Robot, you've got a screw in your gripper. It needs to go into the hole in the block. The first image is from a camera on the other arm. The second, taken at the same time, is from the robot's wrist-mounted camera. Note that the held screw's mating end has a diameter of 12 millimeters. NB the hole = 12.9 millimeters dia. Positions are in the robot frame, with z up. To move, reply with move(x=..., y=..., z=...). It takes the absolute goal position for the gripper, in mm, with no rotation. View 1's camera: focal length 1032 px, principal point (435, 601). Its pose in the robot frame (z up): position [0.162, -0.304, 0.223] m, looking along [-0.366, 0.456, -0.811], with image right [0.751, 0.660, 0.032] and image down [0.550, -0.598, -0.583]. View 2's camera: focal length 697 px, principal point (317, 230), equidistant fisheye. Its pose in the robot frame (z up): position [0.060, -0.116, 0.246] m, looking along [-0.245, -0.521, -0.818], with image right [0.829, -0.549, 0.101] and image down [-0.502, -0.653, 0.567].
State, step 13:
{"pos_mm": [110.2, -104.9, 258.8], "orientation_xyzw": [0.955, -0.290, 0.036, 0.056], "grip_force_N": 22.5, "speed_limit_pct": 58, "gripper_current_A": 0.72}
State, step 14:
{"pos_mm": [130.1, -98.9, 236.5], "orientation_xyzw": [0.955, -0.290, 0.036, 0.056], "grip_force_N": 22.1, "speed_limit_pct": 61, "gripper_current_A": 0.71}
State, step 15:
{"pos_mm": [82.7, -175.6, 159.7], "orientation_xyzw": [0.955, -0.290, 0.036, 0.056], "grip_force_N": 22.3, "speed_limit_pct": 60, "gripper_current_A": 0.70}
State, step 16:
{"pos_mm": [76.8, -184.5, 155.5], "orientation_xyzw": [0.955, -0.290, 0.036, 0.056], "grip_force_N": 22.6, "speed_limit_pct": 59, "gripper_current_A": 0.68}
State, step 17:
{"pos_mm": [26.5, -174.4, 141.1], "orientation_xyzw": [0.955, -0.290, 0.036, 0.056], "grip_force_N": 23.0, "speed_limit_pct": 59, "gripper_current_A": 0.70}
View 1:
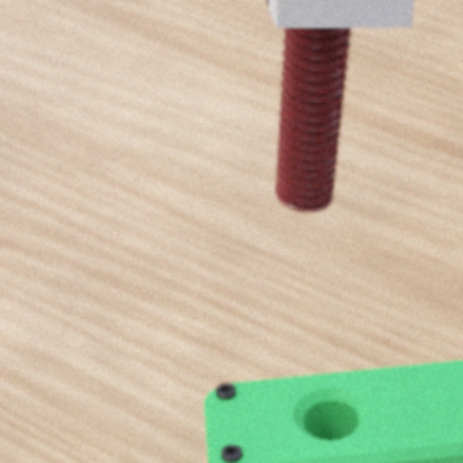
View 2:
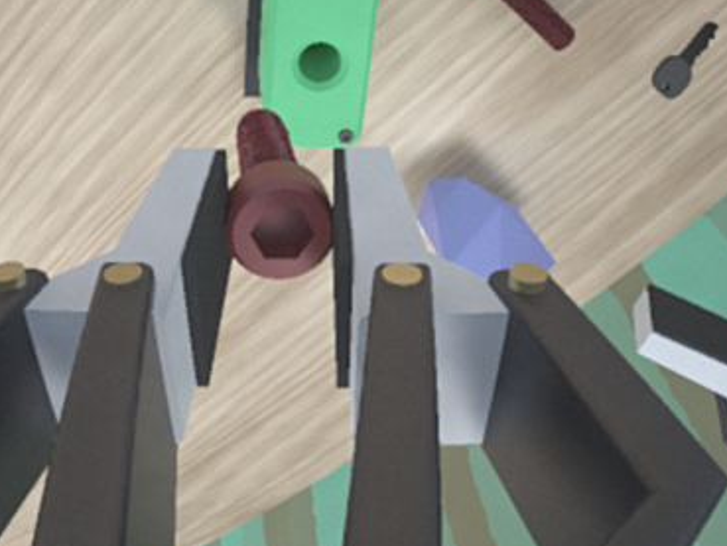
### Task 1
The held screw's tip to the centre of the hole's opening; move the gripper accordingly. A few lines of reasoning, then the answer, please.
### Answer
Now at [26.5, -174.4, 141.1]
Move by [15.1, -10.6, -42.5]
x: 26.5 + 15.1 = 41.6
y: -174.4 - 10.6 = -185.0
z: 141.1 - 42.5 = 98.6
Final answer: move(x=41.6, y=-185.0, z=98.6)
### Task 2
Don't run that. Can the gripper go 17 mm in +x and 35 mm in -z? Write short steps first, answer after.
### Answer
Now at [26.5, -174.4, 141.1]
Move by [17.0, 0.0, -35.0]
x: 26.5 + 17.0 = 43.5
y: -174.4 + 0.0 = -174.4
z: 141.1 - 35.0 = 106.1
Final answer: move(x=43.5, y=-174.4, z=106.1)
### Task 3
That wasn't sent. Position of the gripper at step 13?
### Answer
[110.2, -104.9, 258.8]
